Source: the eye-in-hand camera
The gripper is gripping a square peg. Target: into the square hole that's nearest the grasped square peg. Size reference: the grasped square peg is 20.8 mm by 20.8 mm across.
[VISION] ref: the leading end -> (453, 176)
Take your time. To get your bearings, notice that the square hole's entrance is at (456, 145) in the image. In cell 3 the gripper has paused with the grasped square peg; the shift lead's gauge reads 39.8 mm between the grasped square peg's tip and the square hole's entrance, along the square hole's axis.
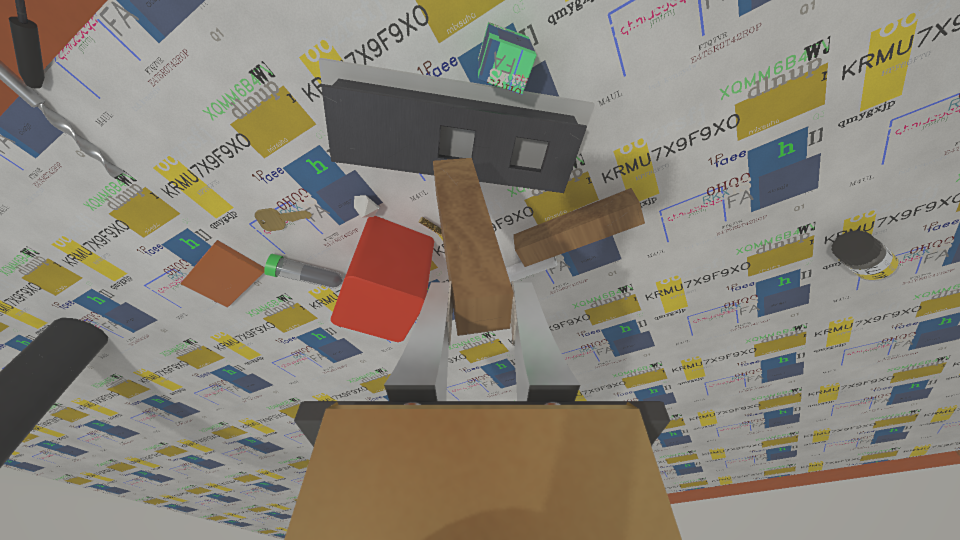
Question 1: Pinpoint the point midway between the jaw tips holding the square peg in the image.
(481, 293)
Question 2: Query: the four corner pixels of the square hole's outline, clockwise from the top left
(440, 126), (475, 131), (470, 163), (438, 158)
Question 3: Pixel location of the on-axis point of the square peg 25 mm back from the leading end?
(459, 202)
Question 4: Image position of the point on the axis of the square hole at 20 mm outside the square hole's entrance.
(454, 159)
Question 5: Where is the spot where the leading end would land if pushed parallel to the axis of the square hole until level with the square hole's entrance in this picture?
(456, 145)
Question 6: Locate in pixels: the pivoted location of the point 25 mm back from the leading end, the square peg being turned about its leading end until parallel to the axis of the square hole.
(450, 201)
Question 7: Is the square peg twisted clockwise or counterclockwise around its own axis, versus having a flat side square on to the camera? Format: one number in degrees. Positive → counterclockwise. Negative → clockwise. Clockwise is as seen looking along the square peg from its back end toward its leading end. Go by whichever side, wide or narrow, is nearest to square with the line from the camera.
-8
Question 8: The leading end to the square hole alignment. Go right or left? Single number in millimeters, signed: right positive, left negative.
-0.2
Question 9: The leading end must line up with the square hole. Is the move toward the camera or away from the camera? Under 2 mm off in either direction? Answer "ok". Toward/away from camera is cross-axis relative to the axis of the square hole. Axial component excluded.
ok
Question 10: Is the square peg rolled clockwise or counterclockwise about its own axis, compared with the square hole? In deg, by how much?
9 degrees counterclockwise
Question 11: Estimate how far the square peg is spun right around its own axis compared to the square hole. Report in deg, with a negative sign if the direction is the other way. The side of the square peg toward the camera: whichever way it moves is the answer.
-9
